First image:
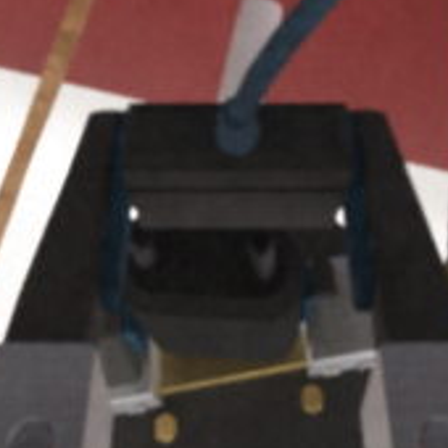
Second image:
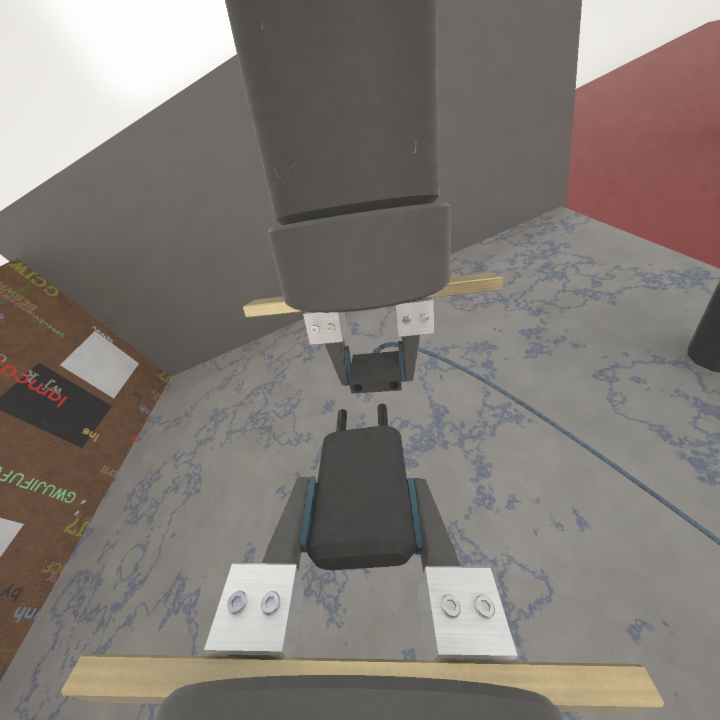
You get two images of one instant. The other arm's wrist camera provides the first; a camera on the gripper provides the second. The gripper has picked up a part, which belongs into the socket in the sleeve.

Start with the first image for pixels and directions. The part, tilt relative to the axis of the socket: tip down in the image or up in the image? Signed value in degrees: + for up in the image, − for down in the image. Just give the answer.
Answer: 1
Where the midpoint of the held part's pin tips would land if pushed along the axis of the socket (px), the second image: (363, 385)
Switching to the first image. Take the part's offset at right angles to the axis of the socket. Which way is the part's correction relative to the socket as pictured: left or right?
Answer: Right
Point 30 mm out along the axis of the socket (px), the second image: (374, 433)
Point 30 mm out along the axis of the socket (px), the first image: (237, 249)
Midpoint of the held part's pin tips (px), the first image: (199, 237)
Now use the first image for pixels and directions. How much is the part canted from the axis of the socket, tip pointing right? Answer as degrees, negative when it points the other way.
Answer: -3
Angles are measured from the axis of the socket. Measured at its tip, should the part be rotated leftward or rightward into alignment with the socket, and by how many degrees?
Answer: Rightward, 3°
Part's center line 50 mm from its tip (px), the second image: (361, 517)
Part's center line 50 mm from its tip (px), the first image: (220, 305)
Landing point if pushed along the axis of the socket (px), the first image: (195, 207)
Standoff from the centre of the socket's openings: 16.5 mm
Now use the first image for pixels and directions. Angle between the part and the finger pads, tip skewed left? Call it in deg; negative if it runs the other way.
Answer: 0
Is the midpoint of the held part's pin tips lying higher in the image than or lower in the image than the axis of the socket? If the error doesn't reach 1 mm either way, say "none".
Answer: Lower
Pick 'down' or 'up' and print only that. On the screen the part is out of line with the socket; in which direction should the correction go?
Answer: up
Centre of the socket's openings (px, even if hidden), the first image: (237, 197)
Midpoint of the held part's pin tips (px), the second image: (362, 408)
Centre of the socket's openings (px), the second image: (375, 386)
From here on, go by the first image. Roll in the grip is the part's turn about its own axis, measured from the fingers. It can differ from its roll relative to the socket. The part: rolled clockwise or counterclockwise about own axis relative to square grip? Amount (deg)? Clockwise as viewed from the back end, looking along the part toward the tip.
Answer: Counterclockwise, 12°
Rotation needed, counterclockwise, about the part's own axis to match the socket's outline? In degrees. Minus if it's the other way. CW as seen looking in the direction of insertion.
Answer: -3
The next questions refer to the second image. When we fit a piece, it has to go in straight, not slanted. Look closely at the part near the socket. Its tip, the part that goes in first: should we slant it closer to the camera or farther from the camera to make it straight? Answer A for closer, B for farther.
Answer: A
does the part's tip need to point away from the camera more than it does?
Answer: no
